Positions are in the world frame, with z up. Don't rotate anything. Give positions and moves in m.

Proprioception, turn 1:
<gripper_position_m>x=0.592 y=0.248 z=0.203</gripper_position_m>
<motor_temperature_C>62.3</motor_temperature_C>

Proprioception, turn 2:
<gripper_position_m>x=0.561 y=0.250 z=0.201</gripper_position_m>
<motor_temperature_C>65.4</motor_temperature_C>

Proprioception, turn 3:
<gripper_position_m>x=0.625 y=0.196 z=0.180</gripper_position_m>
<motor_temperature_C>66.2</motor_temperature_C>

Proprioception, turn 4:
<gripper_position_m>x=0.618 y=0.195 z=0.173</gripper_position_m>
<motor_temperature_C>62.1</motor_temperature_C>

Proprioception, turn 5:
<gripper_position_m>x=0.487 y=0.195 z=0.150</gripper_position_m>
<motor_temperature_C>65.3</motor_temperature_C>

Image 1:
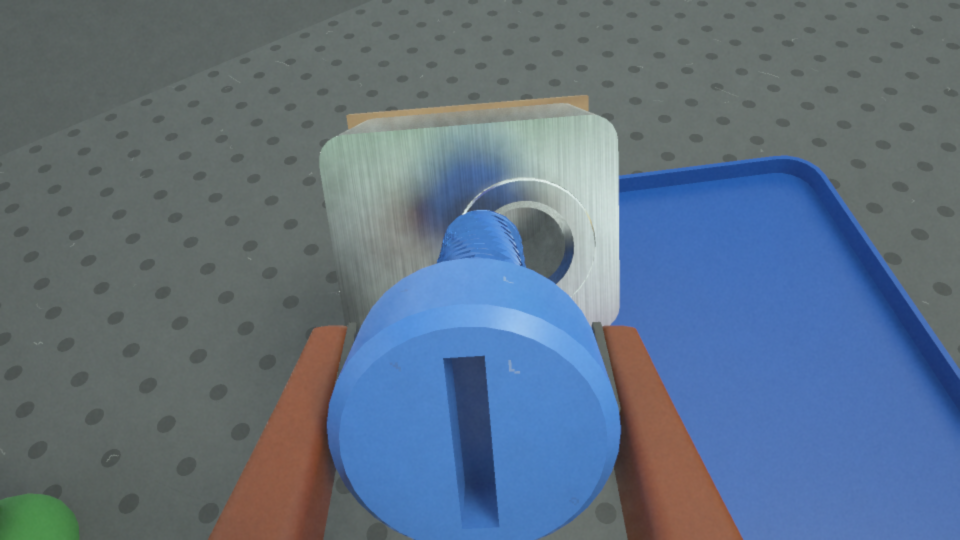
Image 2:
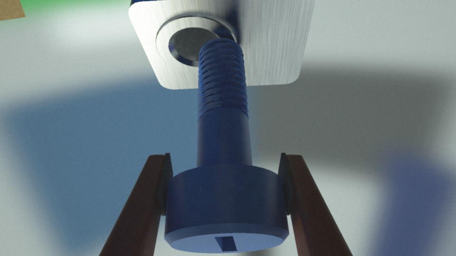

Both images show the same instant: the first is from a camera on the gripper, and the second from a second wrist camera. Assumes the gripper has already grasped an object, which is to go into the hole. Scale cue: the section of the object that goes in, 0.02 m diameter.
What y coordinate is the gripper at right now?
0.195 m
